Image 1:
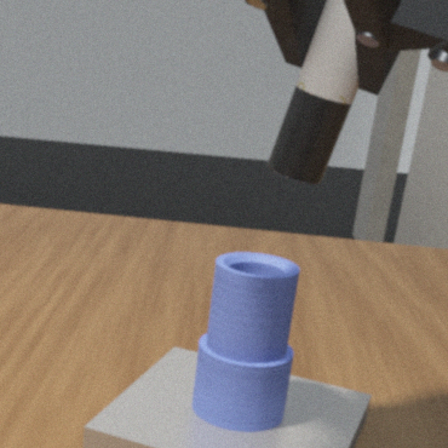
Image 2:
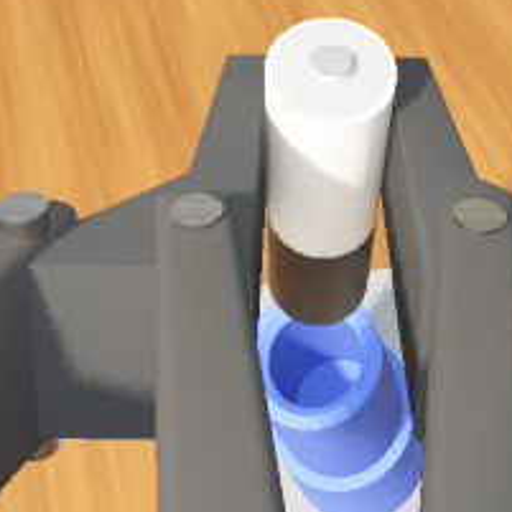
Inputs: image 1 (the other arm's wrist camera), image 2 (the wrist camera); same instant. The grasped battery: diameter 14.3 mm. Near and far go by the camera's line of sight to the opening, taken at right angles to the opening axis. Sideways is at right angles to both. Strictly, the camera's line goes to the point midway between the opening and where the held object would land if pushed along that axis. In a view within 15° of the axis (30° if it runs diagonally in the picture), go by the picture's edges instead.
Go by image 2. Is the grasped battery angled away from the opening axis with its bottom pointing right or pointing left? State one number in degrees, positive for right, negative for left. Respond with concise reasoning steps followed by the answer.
Bottom at (317, 276)
50 mm back along its center line: (330, 67)
If it were straight, that would be at (229, 75)
The difference has a component of 93.4 px right
At about 9.25 px/mm, that's 93.4 / 9.25 = 10.1 mm
Its rear end leans asin(10.1 / 50) = 12° that way, so its bottom points left
Final answer: -12

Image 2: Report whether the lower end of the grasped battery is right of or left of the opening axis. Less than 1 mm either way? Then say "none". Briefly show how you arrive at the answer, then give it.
Bottom at (317, 276), opening at (312, 353)
Gap along the axis ≈ 25.2 mm
Pushed straight in, it lands at (348, 345)
Its miss has a component of 35.9 px right
Scale that way ≈ 6.38 px/mm
Offset = 35.9 / 6.38 = 5.6 mm
Final answer: Right

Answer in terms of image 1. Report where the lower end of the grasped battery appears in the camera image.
(293, 173)

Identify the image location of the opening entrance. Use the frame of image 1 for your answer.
(257, 264)

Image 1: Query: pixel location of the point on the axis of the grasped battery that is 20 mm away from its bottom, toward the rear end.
(323, 96)

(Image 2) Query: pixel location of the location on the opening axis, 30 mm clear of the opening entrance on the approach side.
(270, 271)

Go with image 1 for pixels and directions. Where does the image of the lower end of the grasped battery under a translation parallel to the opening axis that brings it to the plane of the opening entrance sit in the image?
(279, 268)

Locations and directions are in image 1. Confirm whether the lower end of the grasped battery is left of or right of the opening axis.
Right

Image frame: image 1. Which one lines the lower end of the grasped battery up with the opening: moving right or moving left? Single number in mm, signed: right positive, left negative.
-5.8
